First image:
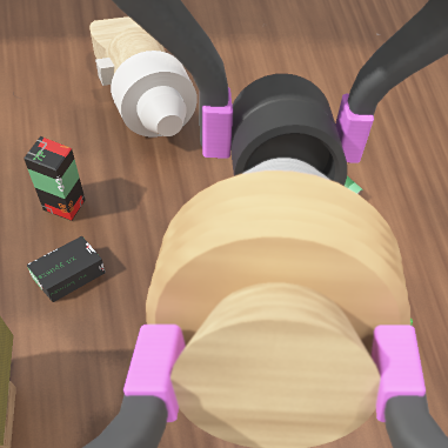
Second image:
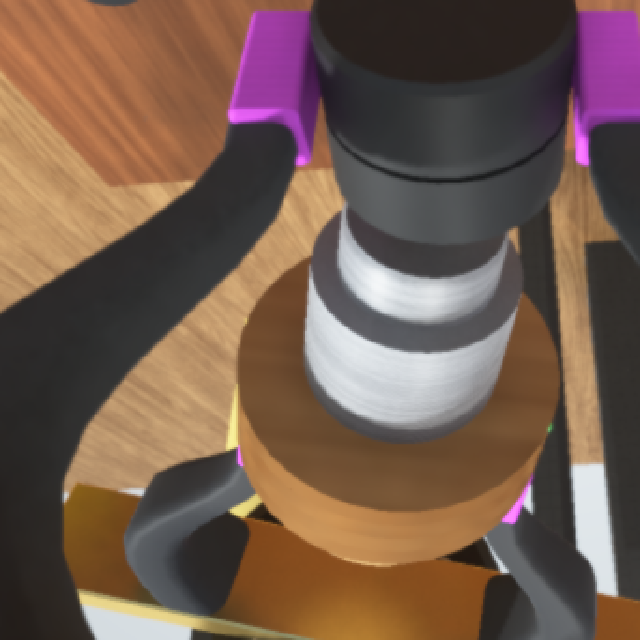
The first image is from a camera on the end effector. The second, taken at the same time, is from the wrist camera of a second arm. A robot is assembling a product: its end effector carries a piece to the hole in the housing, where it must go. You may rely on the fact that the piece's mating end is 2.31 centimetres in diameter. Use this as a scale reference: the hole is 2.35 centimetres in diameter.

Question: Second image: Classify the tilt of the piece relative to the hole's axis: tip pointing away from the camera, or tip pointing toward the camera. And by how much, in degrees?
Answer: away, 5 deg

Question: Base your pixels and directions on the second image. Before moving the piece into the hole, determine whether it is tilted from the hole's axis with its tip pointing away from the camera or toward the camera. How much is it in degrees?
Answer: away, 5 deg

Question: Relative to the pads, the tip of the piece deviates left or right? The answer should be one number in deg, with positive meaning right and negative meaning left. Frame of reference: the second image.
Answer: 0

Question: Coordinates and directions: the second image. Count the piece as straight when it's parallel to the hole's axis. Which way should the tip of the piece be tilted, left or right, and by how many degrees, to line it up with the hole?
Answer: Left, 10 degrees

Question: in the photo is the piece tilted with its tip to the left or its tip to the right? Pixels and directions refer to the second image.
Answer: right

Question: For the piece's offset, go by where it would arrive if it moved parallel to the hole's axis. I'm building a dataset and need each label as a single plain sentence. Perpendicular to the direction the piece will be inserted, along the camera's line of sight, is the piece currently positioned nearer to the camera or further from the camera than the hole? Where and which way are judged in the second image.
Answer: It is positioned nearer to the camera.

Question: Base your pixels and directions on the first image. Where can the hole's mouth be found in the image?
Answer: (291, 177)

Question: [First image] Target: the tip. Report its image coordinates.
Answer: (285, 199)

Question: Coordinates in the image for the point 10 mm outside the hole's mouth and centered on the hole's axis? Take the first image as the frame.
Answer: (296, 203)

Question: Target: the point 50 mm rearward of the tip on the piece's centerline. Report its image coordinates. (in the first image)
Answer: (278, 350)

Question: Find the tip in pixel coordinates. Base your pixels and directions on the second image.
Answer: (427, 216)

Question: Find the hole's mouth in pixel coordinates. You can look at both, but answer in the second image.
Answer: (449, 153)

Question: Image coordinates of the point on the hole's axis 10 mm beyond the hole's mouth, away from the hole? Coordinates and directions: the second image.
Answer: (450, 204)

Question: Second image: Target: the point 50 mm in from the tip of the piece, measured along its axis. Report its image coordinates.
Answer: (389, 426)

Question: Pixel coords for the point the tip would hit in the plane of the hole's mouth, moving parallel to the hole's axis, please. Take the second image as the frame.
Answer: (424, 161)

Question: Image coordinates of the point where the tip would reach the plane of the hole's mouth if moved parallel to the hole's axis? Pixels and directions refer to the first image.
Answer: (280, 172)

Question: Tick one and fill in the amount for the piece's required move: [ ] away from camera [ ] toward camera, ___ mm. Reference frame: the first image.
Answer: Away from camera, 2.3 mm

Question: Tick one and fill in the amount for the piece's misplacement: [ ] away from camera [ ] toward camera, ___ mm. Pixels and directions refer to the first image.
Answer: Toward camera, 2.3 mm
